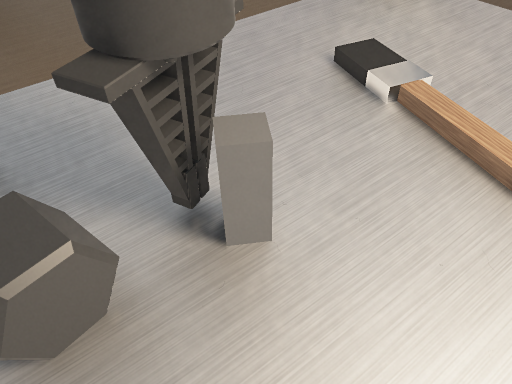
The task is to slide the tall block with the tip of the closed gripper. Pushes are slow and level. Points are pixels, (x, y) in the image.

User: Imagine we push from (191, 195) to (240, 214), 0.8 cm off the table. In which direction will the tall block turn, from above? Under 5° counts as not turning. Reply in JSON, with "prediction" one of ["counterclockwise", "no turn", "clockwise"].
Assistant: {"prediction": "clockwise"}
